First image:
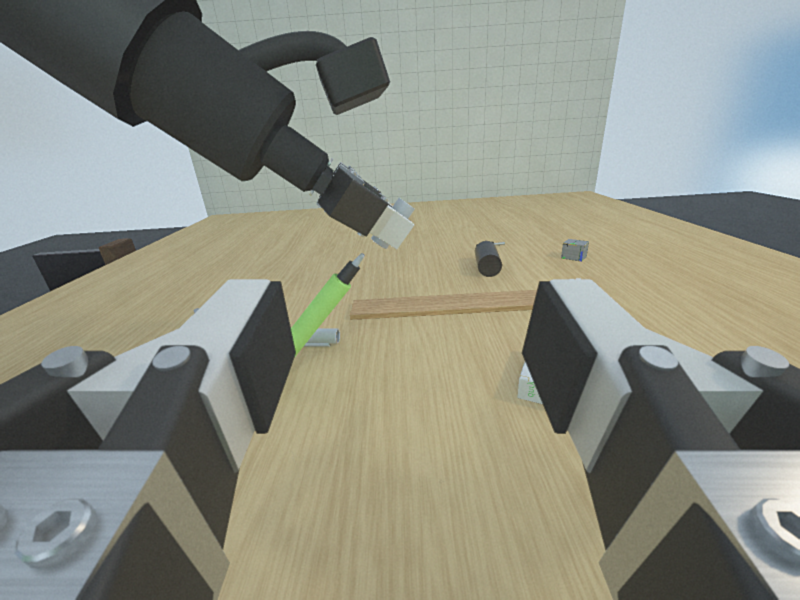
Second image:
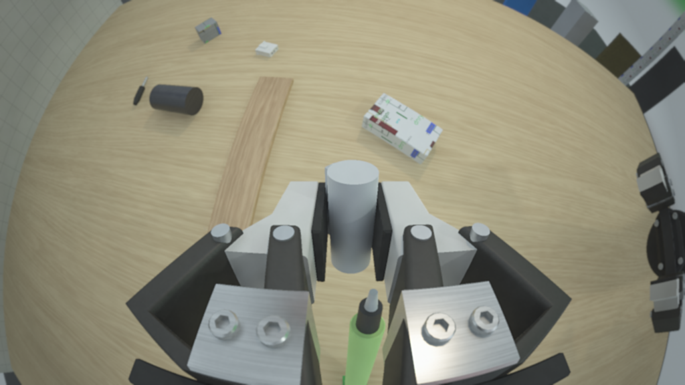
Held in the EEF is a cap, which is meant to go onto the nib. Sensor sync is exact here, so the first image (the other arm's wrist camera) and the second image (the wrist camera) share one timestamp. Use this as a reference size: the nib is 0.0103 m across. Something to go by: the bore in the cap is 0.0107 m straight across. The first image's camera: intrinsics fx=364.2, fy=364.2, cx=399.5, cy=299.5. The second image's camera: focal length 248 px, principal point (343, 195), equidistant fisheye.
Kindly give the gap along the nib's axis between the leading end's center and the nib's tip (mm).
11 mm

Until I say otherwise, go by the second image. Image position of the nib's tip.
(373, 292)

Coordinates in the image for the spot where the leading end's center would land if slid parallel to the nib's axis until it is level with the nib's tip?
(349, 279)

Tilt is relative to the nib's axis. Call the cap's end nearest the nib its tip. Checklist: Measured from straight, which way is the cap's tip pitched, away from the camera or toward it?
The tip is pitched 4° away from the camera.

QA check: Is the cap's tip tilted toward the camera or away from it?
The tip is tilted 4° away from the camera.

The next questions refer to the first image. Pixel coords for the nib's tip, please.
(363, 254)

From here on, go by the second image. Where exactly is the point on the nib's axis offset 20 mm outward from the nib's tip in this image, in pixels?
(380, 251)

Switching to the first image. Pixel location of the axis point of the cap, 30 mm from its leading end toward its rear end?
(403, 207)

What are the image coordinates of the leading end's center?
(378, 243)

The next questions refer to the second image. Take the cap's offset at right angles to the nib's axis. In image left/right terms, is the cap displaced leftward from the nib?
Yes

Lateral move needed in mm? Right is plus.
9 mm

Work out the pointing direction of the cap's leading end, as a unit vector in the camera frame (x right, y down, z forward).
[0.00, 0.83, 0.55]

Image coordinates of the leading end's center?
(350, 259)

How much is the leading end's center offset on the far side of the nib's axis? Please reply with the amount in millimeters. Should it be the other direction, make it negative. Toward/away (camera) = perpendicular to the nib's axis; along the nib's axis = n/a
5

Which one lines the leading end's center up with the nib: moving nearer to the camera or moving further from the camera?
nearer

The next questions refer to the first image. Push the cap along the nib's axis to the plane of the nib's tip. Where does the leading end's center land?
(369, 255)

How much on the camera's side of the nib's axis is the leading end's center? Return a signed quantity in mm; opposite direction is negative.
-9
